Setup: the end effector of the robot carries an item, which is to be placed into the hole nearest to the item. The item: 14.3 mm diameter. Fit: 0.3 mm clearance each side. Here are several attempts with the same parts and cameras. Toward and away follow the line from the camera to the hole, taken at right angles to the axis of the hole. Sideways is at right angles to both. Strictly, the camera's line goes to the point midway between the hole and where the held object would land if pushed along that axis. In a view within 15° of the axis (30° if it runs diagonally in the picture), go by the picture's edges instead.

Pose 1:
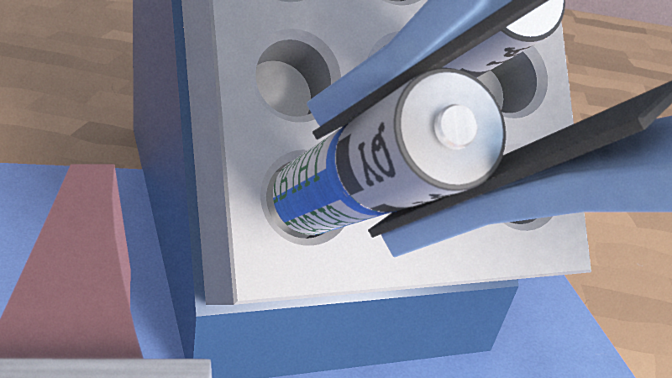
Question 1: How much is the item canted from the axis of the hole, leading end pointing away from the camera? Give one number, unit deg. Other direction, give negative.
0

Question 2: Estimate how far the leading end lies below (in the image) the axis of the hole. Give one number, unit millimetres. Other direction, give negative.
0.0
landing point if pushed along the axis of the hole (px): (307, 197)

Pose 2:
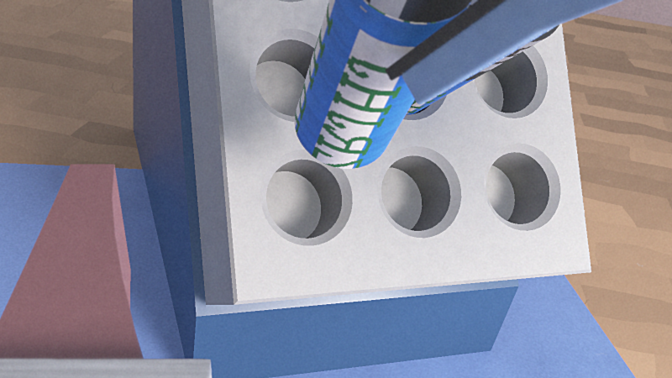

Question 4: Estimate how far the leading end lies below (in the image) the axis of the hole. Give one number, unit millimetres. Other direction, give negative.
-7.2
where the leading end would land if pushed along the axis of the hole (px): (287, 163)
